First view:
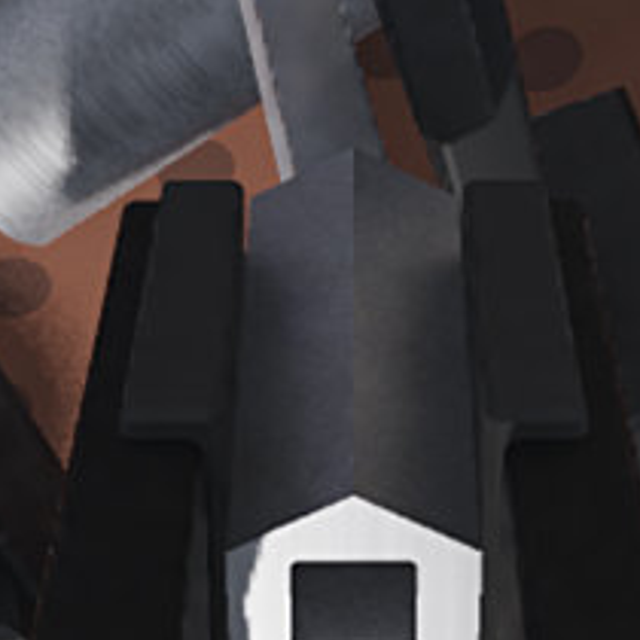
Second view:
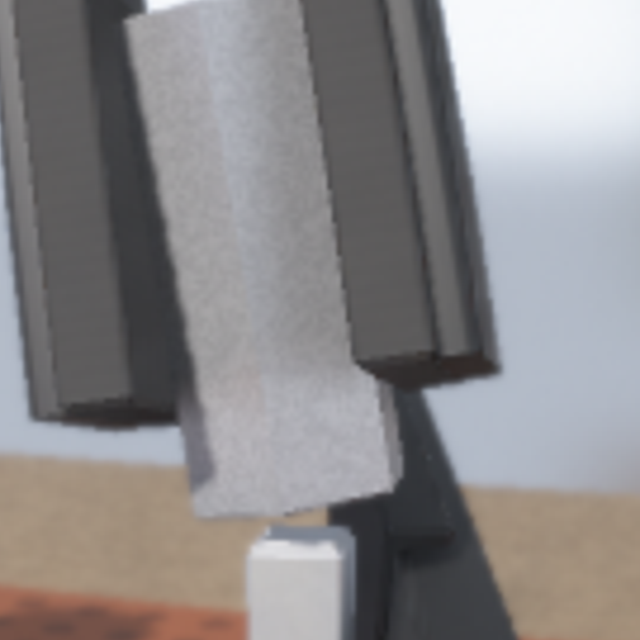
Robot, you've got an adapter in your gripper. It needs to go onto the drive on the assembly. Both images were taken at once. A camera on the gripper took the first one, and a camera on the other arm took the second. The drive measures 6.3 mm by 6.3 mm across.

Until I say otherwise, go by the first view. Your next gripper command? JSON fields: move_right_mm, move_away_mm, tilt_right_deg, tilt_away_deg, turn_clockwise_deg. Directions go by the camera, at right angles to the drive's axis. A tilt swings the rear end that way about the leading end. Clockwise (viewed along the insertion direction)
{"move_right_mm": -0.1, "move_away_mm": 1.3, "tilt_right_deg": 8, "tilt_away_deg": 5, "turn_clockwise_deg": 0}
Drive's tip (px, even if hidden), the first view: [350, 238]
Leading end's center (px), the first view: [353, 243]
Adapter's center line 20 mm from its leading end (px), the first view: [353, 447]
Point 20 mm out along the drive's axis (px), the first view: [405, 449]
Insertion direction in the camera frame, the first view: [-0.16, -0.58, 0.80]
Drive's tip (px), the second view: [302, 533]
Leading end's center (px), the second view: [302, 498]
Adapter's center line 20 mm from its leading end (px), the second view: [253, 200]
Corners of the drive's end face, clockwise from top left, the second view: [269, 523], [346, 525], [336, 544], [255, 541]
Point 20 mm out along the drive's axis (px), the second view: [299, 229]
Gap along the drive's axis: 2 mm
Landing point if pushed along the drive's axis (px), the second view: [302, 529]
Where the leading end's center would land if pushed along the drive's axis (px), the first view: [348, 223]
